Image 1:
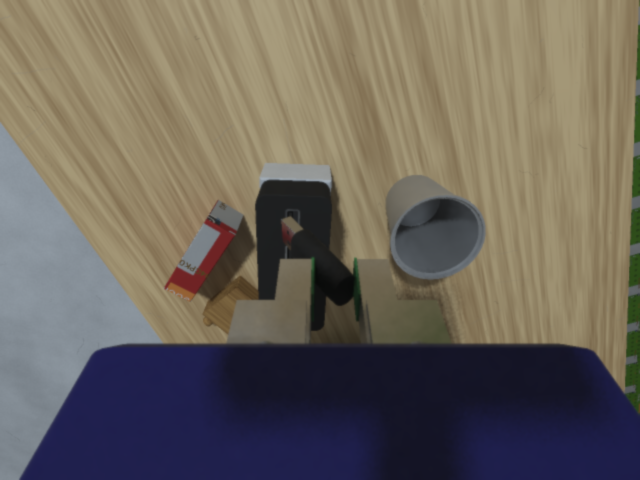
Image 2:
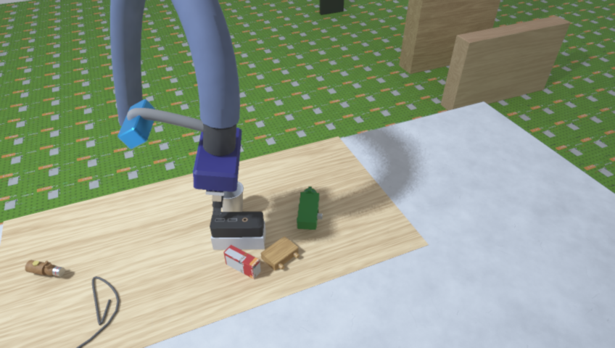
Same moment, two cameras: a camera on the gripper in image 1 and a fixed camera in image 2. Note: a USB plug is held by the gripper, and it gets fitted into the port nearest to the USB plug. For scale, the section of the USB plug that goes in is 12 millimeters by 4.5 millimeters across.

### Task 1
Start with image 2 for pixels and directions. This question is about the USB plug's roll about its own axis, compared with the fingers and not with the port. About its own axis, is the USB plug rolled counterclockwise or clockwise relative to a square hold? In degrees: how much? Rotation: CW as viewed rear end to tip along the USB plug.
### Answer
1° clockwise

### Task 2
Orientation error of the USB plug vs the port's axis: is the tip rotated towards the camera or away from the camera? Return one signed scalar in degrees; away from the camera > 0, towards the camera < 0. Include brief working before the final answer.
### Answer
If it were straight, the USB plug would be seen about 46° from end-on
It's seen about 75° from end-on
Its rear end leans 75 - 46 = 29° away from the camera, so its tip points towards the camera
Answer: -29

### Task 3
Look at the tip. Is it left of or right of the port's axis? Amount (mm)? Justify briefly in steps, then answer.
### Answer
Tip at [216, 215], port at [219, 220]
Gap along the axis ≈ 12.6 mm
Pushed straight in, it lands at [217, 220]
Its miss has a component of 2.4 px left
Scale that way ≈ 0.69 px/mm
Offset = 2.4 / 0.69 = 3.5 mm
Answer: 3.5 mm left

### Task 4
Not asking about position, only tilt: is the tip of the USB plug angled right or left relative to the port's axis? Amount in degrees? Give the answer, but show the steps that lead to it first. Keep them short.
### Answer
Tip at [216, 215]
10 mm back along its center line: [217, 208]
If it were straight, that would be at [215, 210]
The difference has a component of 1.9 px right
At about 0.7 px/mm, that's 1.9 / 0.7 = 2.7 mm
Its rear end leans asin(2.7 / 10) = 16° that way, so its tip points left
Answer: 16° left
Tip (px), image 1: [286, 229]
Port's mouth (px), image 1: [292, 223]
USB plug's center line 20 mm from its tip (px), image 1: [311, 255]
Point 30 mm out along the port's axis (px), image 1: [289, 256]
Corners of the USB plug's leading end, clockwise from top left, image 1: [281, 219], [290, 215], [291, 238], [282, 241]
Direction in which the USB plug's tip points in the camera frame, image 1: [-0.54, -0.52, 0.66]
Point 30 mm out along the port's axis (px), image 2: [217, 205]
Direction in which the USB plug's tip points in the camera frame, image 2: [-0.13, 0.98, 0.15]
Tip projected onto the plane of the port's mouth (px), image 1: [288, 217]

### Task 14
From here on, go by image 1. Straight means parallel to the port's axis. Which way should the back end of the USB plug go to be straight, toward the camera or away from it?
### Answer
Toward the camera, by 6°.
